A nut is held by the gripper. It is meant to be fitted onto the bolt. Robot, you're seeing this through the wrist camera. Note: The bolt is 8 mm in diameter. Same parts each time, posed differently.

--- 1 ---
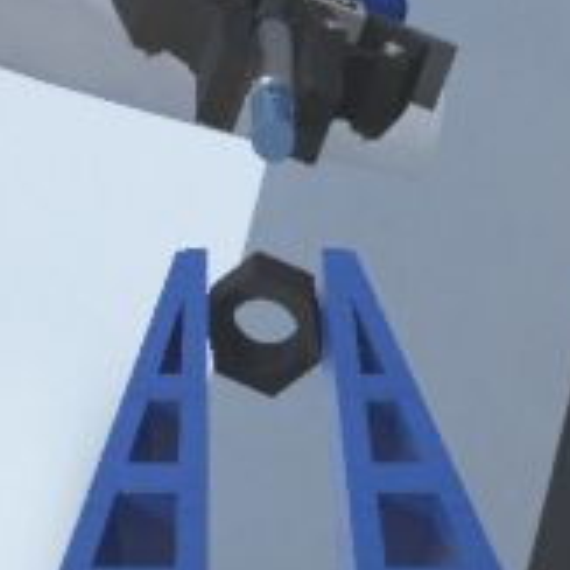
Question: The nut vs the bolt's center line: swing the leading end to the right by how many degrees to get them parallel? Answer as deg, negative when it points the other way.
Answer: -4

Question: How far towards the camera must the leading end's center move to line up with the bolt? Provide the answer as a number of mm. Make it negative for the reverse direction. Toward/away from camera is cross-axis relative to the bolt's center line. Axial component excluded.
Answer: 1.0

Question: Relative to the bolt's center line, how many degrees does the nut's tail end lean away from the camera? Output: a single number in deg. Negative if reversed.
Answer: 0
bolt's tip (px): (272, 141)
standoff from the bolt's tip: 57.4 mm

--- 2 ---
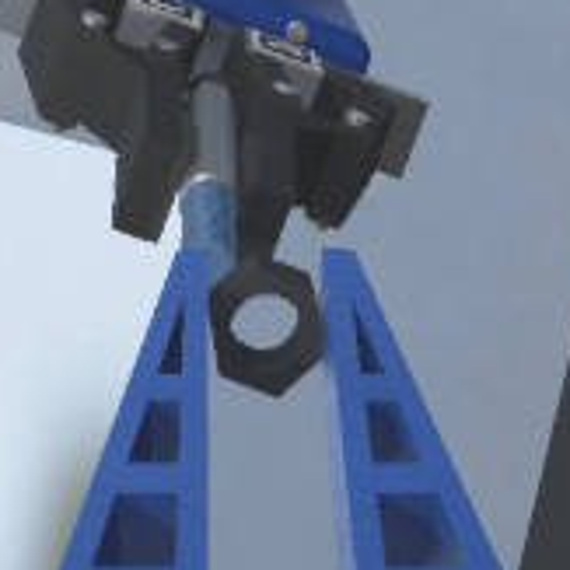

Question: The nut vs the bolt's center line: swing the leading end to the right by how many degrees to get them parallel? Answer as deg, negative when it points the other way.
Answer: 2

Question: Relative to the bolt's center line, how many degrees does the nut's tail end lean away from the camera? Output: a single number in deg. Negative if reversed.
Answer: -7
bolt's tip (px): (207, 271)
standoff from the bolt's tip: 10.9 mm

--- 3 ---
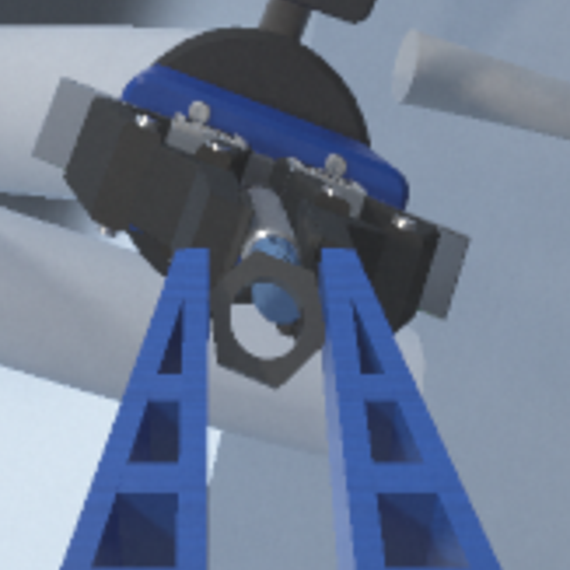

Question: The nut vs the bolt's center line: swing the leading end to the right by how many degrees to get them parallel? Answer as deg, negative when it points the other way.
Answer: 0

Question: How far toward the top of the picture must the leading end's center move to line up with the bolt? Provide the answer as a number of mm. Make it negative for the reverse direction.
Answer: -0.9

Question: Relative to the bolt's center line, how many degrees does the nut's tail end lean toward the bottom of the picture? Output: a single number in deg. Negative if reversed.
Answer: -18
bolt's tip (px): (281, 294)

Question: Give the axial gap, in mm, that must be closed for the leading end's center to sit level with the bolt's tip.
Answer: Unclear from nearly end-on: probably 13 to 31 mm. A look from the side would settle it.

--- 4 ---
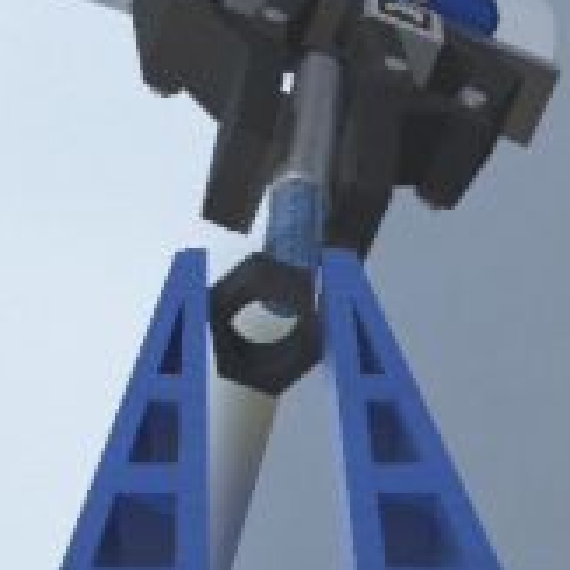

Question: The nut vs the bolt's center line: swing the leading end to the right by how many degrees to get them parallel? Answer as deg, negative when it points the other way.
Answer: 8

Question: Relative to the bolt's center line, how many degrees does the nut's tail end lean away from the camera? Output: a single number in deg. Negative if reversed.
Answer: -7
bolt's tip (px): (284, 290)
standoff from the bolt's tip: 4.2 mm

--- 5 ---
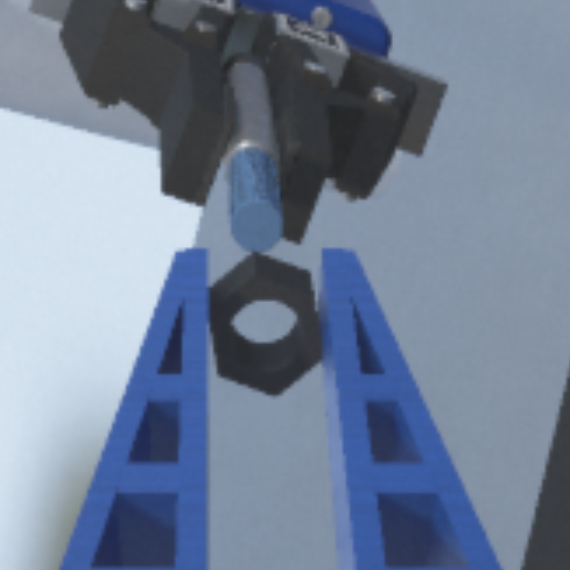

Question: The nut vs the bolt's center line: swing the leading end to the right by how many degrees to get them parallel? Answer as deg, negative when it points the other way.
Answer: 0

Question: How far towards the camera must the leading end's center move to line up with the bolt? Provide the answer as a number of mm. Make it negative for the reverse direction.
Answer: 0.0

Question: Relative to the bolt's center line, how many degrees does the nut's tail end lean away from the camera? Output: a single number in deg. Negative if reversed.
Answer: 0
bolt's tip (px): (257, 227)
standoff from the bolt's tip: 24.0 mm

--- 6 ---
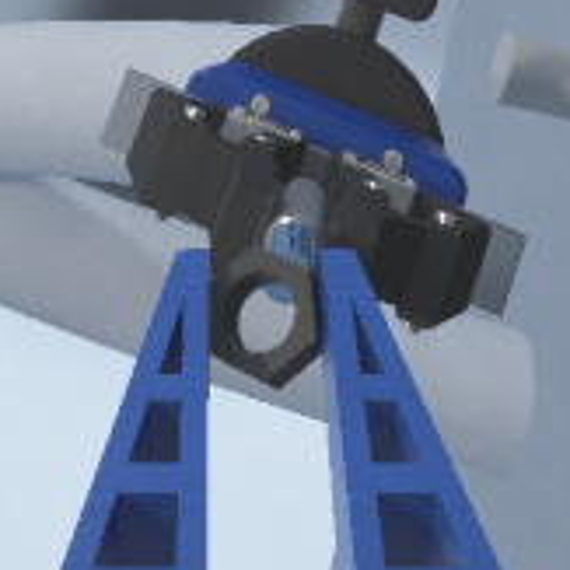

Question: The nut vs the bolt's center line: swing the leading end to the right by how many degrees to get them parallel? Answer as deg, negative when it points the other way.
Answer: -11

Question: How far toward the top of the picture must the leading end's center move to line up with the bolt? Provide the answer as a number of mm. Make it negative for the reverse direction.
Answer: -0.3

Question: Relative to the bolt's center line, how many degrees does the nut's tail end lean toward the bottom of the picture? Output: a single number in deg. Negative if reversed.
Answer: -23
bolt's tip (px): (285, 276)

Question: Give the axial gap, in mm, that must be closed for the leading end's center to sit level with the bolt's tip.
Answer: Unclear from nearly end-on: probably 22 to 41 mm. A look from the side would settle it.

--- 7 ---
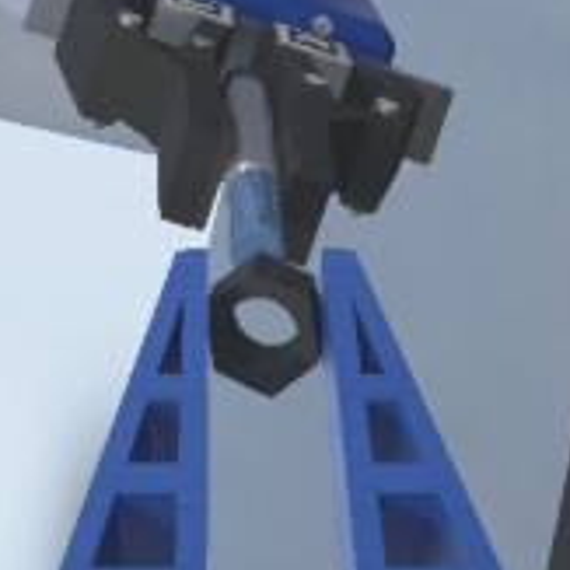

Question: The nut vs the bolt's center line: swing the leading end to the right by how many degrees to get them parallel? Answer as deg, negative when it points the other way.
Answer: -10

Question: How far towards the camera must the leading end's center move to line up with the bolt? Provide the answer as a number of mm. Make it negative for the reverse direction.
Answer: -1.0

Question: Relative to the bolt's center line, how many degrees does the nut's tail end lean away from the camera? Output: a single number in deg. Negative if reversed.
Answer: -3
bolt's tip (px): (257, 254)
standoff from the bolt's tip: 17.6 mm

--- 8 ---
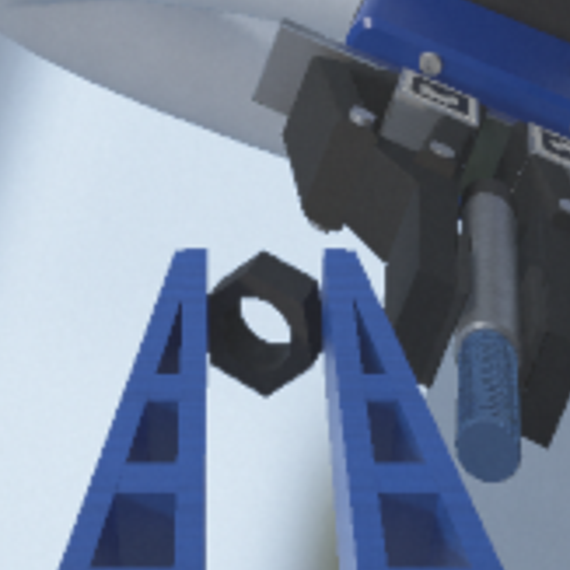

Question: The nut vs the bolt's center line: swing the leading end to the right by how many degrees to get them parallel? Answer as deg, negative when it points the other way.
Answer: -7

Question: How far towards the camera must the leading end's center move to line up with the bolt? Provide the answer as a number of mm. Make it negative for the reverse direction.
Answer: -10.3

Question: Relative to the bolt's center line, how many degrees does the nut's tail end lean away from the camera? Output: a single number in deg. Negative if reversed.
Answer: 2
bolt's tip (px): (488, 451)
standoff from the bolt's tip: 1.0 mm
